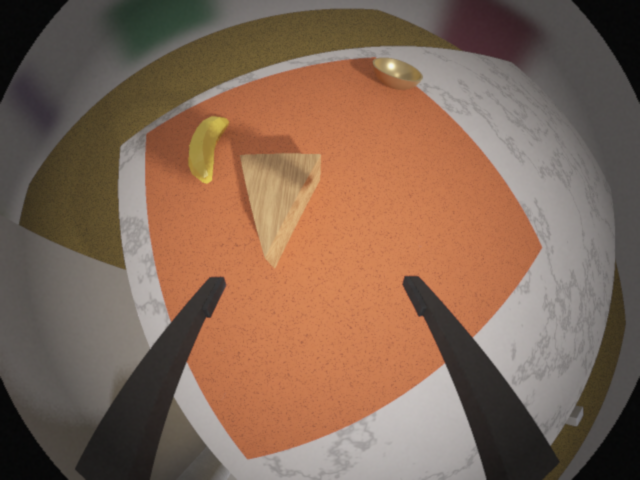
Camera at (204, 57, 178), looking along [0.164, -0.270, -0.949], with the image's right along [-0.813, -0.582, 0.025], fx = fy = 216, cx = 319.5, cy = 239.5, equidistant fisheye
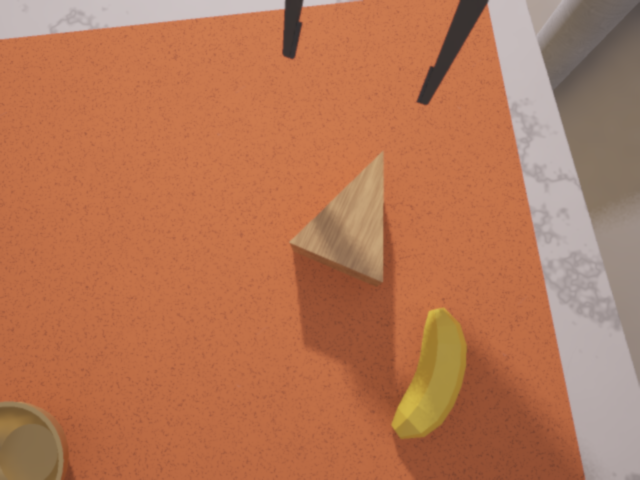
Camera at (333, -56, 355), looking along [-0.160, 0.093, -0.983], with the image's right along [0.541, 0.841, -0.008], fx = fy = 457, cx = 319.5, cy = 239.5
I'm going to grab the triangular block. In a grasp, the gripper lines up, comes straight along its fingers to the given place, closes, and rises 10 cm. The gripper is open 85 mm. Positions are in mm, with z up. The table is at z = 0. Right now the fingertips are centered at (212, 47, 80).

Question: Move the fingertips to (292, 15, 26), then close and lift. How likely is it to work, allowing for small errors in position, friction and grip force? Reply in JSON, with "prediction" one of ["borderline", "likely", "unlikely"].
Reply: {"prediction": "likely"}

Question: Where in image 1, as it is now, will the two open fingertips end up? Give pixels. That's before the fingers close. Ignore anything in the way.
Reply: (212, 202) and (309, 199)

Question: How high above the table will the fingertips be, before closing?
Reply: 26 mm
